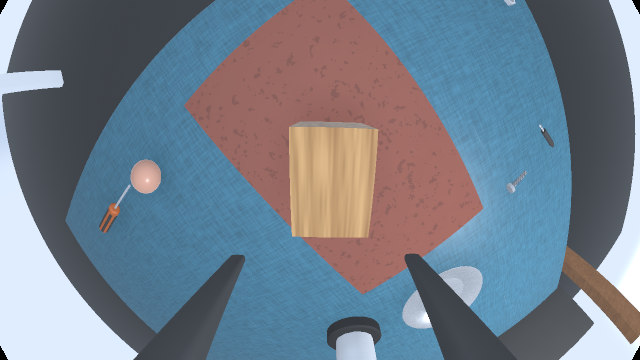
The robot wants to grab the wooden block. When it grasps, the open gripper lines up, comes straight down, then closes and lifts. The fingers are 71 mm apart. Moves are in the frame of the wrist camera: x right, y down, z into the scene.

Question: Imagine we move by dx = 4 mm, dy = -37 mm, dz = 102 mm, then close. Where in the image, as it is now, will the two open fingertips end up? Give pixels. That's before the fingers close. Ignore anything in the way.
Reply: (286, 177) and (367, 176)

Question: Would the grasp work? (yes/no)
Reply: yes
